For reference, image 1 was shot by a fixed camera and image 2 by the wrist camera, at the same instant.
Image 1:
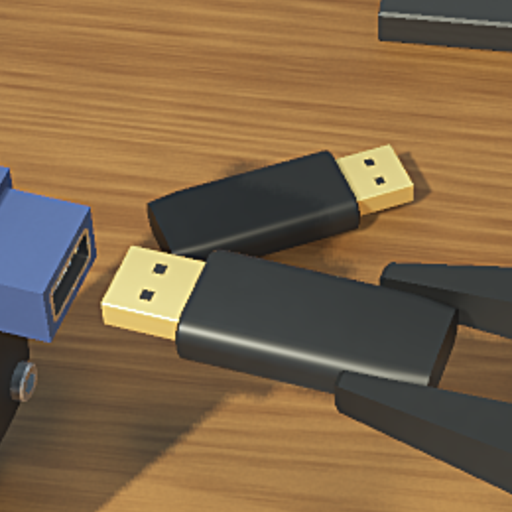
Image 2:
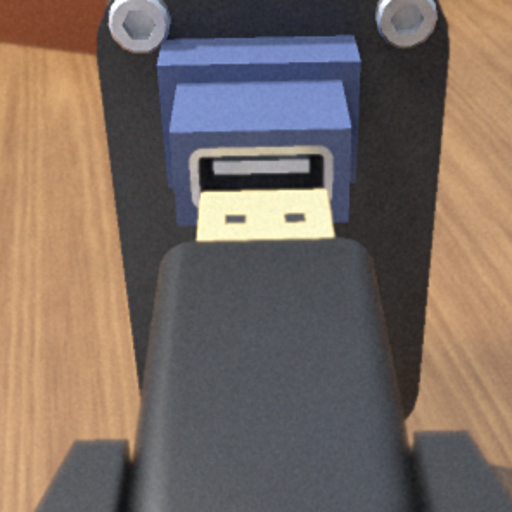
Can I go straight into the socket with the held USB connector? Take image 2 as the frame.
Yes. It's lined up and straight, so slide it straight in.

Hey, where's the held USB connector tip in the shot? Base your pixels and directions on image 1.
(117, 284)

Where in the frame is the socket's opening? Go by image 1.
(70, 274)

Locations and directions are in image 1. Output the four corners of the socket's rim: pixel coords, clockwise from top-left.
(85, 231), (88, 256), (55, 317), (51, 293)

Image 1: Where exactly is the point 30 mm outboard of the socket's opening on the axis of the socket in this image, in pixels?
(269, 321)

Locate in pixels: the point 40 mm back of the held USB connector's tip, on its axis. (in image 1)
(384, 345)

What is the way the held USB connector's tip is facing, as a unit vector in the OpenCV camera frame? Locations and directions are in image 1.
[-0.97, -0.23, 0.13]

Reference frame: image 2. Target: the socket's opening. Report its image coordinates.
(261, 178)

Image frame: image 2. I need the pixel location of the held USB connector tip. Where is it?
(265, 211)

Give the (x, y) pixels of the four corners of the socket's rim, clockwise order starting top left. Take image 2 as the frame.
(197, 156), (324, 153), (324, 200), (200, 203)

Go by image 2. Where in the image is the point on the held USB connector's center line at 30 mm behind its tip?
(270, 410)

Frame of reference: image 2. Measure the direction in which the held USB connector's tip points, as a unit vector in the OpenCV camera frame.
[-0.03, -0.60, 0.80]

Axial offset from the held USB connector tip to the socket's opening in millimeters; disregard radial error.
7 mm

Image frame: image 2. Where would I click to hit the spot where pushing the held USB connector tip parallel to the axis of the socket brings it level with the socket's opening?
(264, 178)

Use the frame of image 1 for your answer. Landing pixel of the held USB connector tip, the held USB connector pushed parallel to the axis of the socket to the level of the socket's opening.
(71, 273)
